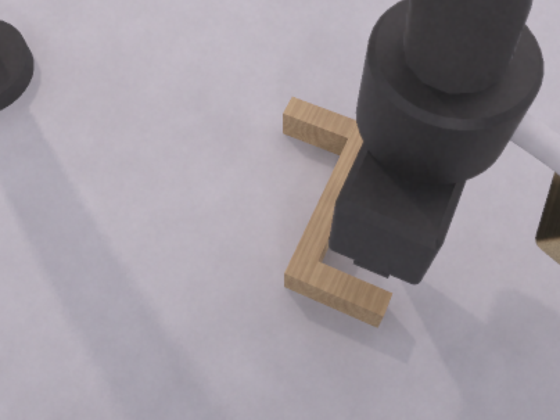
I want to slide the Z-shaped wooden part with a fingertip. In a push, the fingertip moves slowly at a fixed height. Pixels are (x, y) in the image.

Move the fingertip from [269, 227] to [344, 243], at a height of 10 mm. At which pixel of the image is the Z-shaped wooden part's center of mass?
[332, 205]

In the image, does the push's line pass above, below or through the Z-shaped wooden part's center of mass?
Below it

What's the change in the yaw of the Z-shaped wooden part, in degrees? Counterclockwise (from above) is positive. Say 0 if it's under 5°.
20
